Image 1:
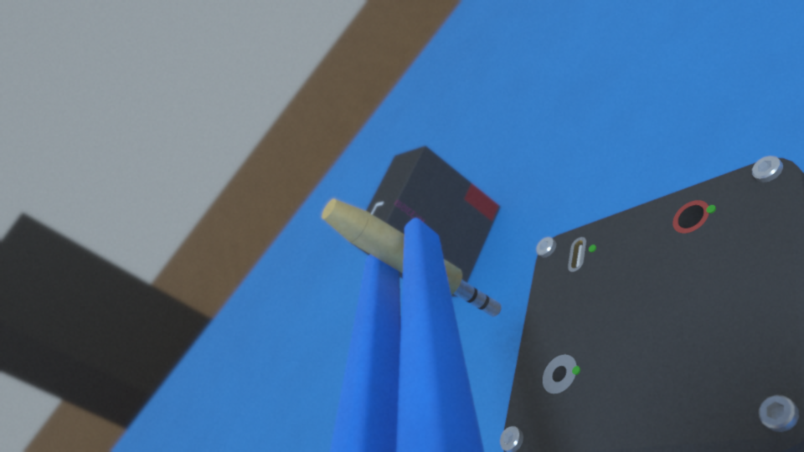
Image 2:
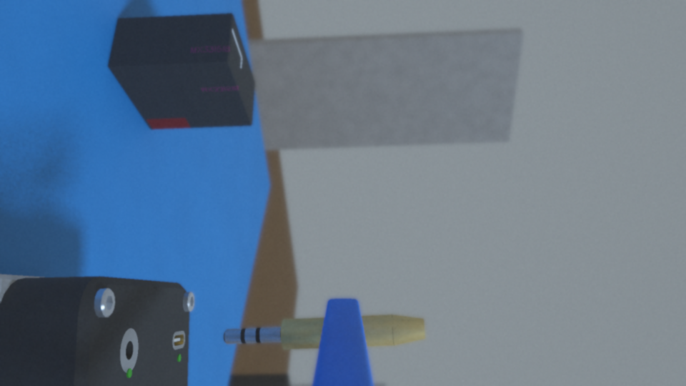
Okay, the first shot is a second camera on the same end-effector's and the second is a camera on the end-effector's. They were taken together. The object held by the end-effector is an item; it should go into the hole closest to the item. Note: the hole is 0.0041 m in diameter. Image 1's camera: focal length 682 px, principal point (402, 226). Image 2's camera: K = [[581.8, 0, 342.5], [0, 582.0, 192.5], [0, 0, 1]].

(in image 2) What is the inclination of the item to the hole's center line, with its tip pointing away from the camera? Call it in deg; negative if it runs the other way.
4
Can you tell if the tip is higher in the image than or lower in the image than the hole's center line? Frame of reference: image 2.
Higher
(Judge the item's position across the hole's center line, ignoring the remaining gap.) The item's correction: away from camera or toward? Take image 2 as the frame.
Toward the camera.
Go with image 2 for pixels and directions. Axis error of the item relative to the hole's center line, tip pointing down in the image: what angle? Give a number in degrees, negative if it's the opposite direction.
1
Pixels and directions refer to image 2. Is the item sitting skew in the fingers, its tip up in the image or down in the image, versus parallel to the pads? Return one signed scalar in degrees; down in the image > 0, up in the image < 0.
5
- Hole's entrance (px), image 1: (559, 373)
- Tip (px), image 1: (497, 310)
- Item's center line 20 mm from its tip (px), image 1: (429, 269)
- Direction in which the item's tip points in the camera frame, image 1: [0.76, 0.48, 0.43]
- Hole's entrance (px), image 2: (129, 350)
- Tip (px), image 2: (224, 336)
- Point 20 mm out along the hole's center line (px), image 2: (217, 348)
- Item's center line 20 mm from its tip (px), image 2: (309, 333)
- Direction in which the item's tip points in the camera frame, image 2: [-0.99, 0.06, 0.11]
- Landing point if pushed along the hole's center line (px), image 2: (140, 338)
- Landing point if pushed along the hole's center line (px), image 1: (555, 352)
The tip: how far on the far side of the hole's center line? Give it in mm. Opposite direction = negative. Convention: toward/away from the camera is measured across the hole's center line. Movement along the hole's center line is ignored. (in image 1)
5.3
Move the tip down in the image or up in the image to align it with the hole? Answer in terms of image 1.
Down
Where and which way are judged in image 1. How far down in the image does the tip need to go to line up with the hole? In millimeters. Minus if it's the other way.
3.5
